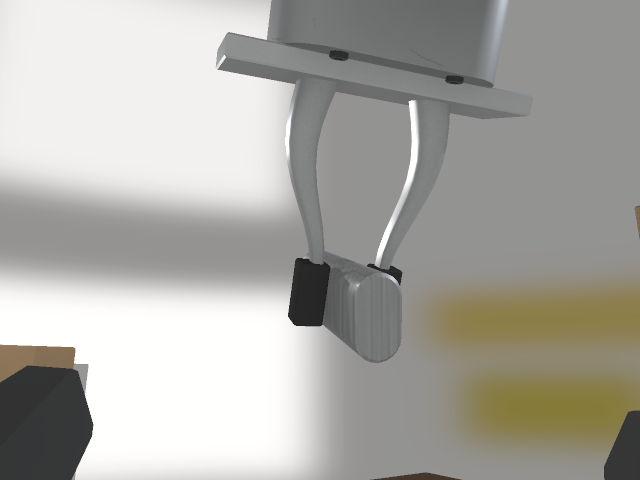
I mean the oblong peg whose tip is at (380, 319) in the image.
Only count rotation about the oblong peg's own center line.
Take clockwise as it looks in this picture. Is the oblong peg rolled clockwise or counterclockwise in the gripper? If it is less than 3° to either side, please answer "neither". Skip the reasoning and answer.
Counterclockwise
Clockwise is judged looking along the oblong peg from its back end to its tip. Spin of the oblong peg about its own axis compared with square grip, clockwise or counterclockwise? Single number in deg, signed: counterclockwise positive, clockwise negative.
-7
